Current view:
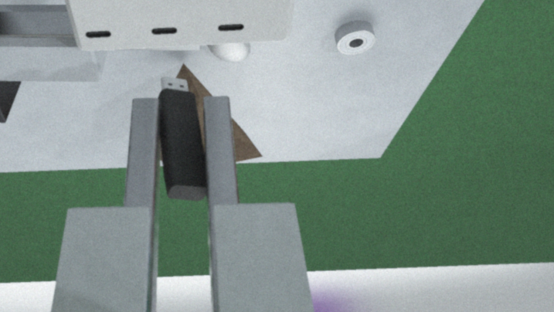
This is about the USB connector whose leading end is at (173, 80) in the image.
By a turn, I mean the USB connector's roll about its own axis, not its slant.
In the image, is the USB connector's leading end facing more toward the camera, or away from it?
Away
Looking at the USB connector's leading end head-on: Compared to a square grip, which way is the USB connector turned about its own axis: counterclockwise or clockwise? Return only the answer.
Counterclockwise
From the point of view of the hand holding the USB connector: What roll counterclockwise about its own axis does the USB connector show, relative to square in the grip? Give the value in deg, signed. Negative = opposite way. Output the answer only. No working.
-19.9
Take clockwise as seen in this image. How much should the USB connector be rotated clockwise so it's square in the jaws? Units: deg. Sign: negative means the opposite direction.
-19.9
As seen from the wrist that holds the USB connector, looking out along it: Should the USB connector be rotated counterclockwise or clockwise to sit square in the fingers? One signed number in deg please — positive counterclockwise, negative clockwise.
19.9
